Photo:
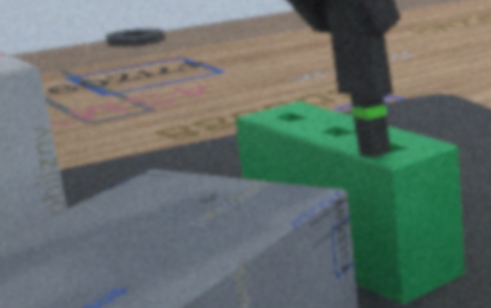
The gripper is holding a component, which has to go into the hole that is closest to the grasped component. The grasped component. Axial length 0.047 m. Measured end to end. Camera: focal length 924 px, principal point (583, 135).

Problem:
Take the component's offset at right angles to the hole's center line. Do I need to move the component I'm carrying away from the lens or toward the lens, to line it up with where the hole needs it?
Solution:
I need to move it away from the lens.

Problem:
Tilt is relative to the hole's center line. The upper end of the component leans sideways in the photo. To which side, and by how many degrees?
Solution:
Left, 3°

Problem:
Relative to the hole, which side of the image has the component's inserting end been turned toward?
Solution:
Right

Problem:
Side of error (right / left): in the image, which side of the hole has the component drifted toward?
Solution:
Left

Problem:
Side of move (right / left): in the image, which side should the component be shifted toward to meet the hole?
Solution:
Right
